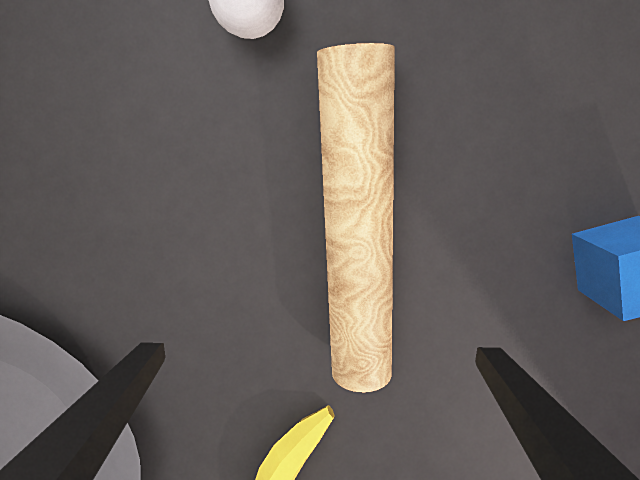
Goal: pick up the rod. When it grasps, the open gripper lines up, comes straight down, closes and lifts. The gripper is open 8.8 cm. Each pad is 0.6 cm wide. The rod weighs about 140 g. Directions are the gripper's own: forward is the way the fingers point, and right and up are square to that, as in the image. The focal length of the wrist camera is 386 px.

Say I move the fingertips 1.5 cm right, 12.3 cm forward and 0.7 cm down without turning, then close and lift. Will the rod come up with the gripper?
Yes.
